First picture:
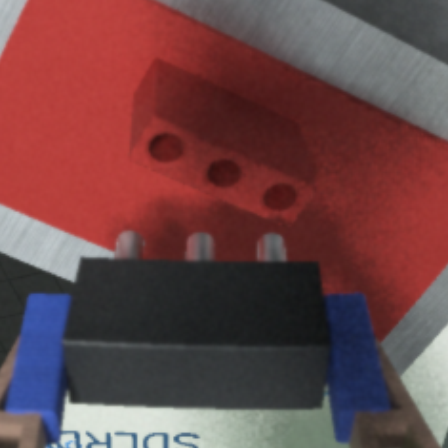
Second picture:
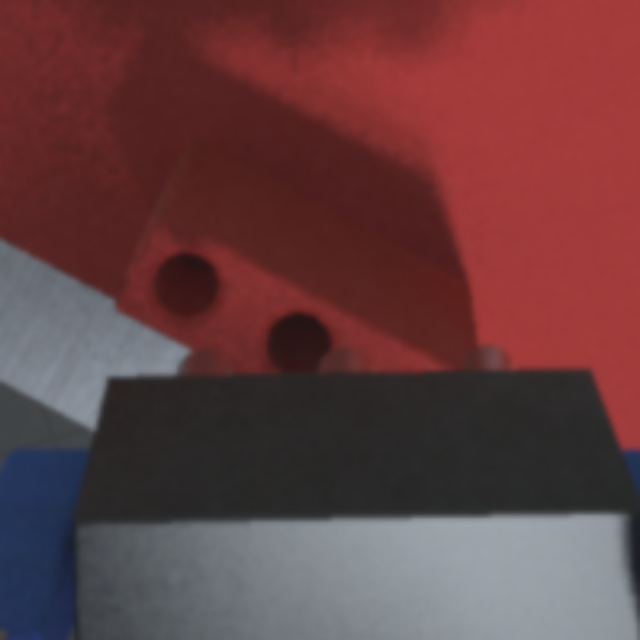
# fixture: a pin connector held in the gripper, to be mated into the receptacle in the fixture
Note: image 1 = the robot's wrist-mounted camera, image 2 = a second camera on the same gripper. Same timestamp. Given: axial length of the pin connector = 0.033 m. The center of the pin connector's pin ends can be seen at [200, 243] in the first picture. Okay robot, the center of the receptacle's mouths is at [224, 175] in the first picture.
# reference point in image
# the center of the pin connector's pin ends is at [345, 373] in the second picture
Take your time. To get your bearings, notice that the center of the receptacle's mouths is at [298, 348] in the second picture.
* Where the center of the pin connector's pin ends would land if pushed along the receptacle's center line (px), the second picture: [349, 304]
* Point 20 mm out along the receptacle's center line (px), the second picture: [285, 453]
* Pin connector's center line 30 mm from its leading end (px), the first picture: [196, 366]
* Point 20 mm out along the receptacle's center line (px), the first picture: [231, 243]
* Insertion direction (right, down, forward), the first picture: [-0.02, -0.40, 0.92]
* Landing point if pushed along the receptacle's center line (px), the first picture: [198, 195]
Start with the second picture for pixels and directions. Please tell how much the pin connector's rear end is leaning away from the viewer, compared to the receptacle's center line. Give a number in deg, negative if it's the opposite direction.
1.3
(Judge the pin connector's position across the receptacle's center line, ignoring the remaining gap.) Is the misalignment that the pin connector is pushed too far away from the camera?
No
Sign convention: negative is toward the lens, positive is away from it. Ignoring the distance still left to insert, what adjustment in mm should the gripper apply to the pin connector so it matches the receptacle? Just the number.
4.6
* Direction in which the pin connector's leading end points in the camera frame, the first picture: [0.04, -0.37, 0.93]
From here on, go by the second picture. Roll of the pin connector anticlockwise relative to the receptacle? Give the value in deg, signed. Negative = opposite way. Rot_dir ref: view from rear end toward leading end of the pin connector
28.1
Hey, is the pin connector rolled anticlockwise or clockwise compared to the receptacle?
Anticlockwise
